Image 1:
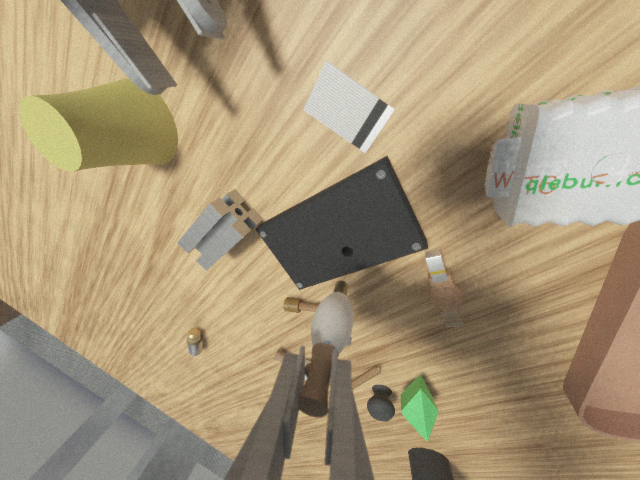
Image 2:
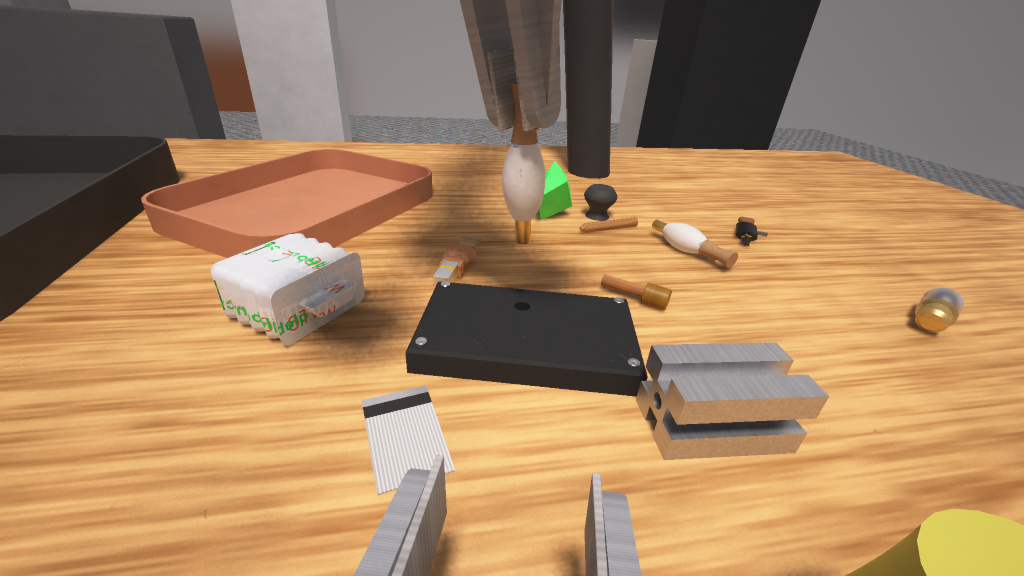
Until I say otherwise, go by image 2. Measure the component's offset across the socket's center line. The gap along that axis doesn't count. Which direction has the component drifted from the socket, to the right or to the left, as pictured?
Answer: It has drifted to the left.
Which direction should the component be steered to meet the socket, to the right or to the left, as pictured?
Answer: It should be steered to the right.
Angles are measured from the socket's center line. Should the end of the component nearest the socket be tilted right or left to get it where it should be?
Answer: left
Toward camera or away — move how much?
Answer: 2 mm toward the camera.
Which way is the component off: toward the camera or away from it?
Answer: Away from the camera, 2 mm.
